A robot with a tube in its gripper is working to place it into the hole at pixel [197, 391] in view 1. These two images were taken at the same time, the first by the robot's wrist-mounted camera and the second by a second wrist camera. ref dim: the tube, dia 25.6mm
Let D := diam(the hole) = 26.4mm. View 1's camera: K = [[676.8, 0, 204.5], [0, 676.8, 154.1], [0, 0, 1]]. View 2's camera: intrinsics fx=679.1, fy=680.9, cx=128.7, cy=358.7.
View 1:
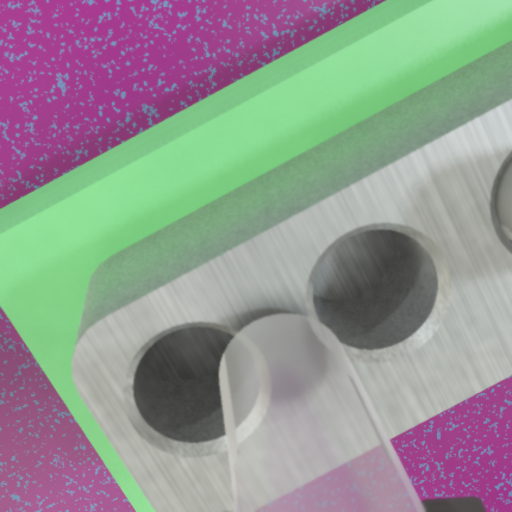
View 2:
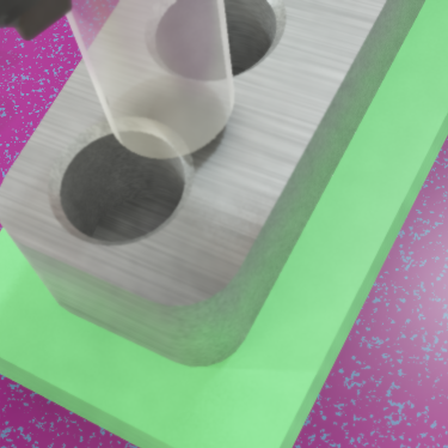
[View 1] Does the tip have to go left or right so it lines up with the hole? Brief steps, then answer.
Tip at [282, 370], hole at [197, 391]
Gap along the axis ≈ 3.2 mm
Pushed straight in, it lands at [279, 362]
Its miss has a component of 86.4 px right
Scale that way ≈ 4.9 px/mm
Offset = 86.4 / 4.9 = 17.6 mm
Answer: left

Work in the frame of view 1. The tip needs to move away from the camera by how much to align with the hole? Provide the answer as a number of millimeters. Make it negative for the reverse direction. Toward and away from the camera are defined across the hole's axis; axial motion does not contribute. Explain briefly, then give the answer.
View 1: tip at [282, 370], hole at [197, 391]
View 2: tip at [170, 106], hole at [119, 179]
Let g be the gap along the axis, d the offset away from view 1's camera, and s the offset to the right in view 1
s ≈ 17.6 mm
In view 1 it looks -1.2 mm out along the axis: 0.52 g + 0.85 d - 0.1 s = -1.2
In view 2 it looks 9.7 mm out along the axis: 0.59 g - 0.71 d + 0.39 s = 9.7
Solving: g = 3.2 mm, d = -1.3 mm
Answer: 1.3

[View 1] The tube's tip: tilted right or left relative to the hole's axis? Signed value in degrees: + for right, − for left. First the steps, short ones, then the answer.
Tip at [282, 370]
30 mm back along its center line: [313, 470]
If it were straight, that would be at [320, 469]
The difference has a component of 7.6 px left
At about 6.38 px/mm, that's 7.6 / 6.38 = 1.2 mm
Its back end leans asin(1.2 / 30) = 2° that way, so its tip points right
Answer: 2
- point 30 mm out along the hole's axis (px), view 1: [211, 492]
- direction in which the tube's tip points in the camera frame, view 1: [-0.05, -0.21, 0.98]
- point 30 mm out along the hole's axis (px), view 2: [81, 73]
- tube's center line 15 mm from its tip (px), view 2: [157, 53]
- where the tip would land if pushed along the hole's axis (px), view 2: [173, 116]
